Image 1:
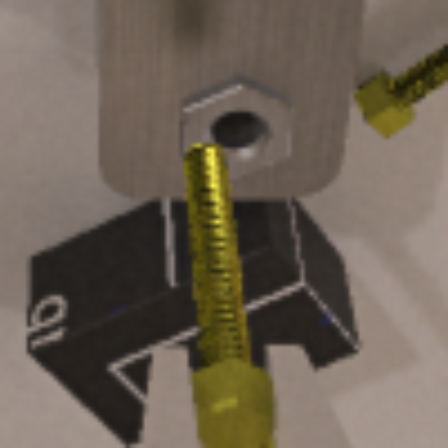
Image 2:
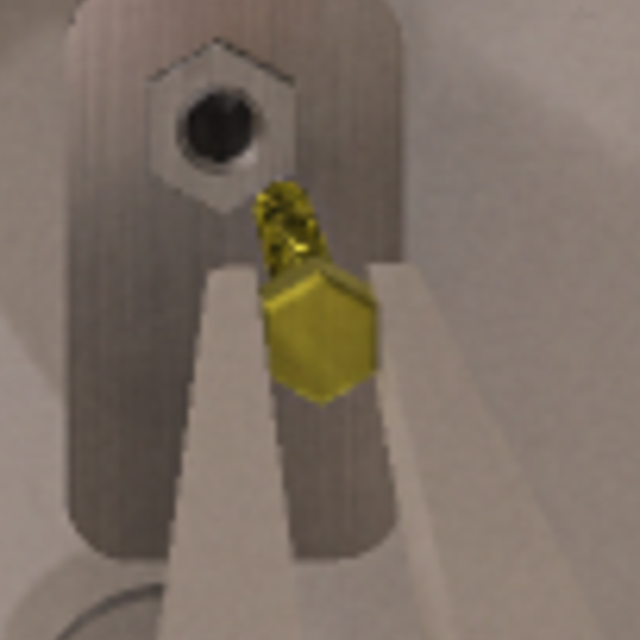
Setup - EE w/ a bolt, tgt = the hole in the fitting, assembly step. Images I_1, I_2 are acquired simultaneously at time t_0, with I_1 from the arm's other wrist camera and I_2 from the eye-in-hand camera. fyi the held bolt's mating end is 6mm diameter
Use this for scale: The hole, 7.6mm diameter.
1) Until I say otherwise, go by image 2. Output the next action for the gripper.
Move the bolt 5.8 mm left and 6.0 mm up in the image. Then slide it straight in.
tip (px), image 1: [204, 156]
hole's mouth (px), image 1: [237, 135]
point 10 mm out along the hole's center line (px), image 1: [243, 183]
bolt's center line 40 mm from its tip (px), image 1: [230, 398]
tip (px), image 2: [282, 208]
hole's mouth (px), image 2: [220, 129]
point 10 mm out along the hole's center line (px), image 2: [224, 148]
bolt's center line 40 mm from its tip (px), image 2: [316, 324]
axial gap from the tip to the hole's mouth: 10.8 mm
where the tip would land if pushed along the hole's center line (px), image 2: [275, 184]
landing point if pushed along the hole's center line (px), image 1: [199, 104]
